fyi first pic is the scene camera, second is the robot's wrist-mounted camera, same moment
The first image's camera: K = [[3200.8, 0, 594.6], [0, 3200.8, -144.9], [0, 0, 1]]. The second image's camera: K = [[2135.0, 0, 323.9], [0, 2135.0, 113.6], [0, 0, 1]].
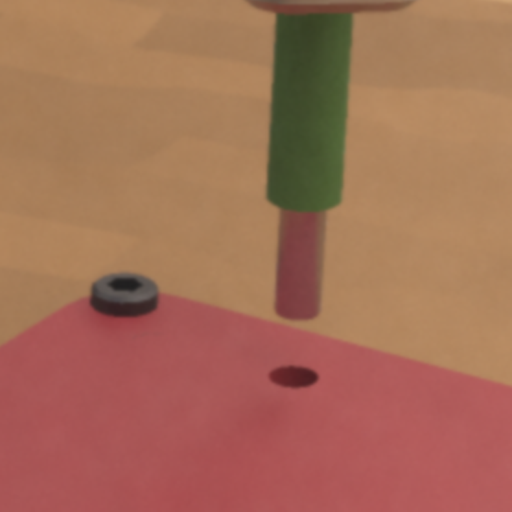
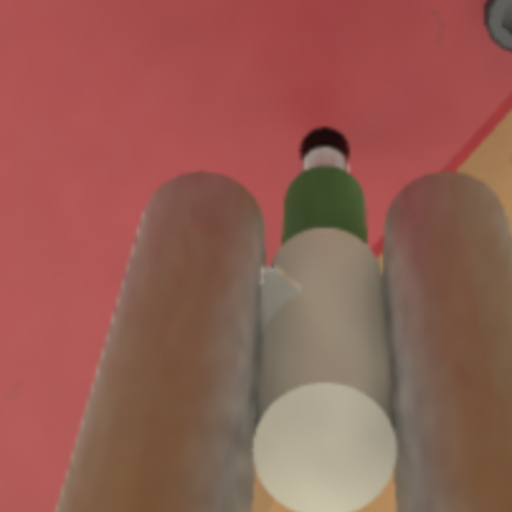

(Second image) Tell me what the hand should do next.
It's lined up and straight, so push it straight in.
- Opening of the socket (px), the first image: (293, 376)
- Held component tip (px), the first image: (297, 311)
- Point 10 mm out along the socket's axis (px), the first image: (299, 270)
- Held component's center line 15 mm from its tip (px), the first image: (306, 149)
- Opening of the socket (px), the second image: (324, 151)
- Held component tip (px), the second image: (324, 169)
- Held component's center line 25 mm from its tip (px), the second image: (324, 259)
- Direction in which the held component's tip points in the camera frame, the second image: [0.00, -0.24, 0.97]
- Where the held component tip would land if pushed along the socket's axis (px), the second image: (324, 151)
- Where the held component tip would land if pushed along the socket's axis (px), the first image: (293, 376)
